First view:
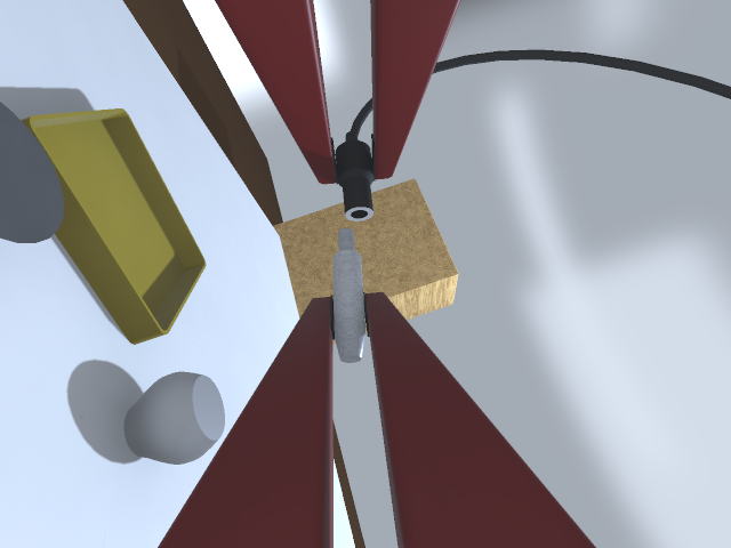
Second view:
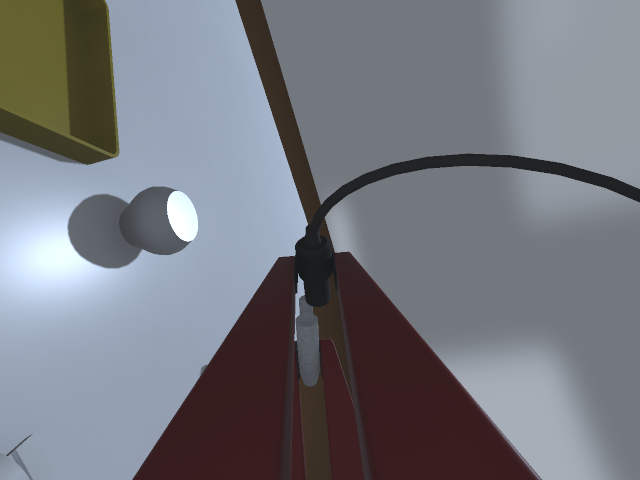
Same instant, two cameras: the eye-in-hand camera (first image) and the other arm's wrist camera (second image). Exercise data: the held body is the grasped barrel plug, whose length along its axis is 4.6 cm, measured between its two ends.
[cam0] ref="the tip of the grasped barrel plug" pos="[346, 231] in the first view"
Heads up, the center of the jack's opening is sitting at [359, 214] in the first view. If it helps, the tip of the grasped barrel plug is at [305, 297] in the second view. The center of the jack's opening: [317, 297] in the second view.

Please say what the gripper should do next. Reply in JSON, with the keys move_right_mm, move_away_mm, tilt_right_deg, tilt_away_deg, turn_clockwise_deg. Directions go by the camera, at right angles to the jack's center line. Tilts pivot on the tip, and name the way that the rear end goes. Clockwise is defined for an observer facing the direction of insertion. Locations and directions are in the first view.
{"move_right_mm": 5.0, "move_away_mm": -4.3, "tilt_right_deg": 2, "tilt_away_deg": 11, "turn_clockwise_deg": 0}

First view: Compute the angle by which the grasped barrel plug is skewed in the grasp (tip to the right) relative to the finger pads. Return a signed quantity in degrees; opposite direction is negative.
2

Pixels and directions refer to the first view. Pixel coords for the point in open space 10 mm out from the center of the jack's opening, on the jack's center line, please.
[362, 241]

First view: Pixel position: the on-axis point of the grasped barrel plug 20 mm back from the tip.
[348, 281]

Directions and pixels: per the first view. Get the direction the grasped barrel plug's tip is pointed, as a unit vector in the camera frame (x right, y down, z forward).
[-0.06, -0.85, 0.52]

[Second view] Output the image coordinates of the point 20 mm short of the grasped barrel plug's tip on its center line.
[307, 337]

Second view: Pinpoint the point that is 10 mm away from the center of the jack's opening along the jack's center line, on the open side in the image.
[319, 315]

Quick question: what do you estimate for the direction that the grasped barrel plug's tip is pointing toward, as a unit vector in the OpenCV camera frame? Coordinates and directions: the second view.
[-0.03, -0.91, -0.42]

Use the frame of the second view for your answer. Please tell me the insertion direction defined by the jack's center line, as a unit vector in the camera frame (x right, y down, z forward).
[-0.06, -0.81, -0.58]

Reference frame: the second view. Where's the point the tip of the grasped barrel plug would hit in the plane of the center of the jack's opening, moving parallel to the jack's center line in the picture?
[304, 291]

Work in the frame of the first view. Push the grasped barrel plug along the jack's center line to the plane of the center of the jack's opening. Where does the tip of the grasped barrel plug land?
[345, 221]
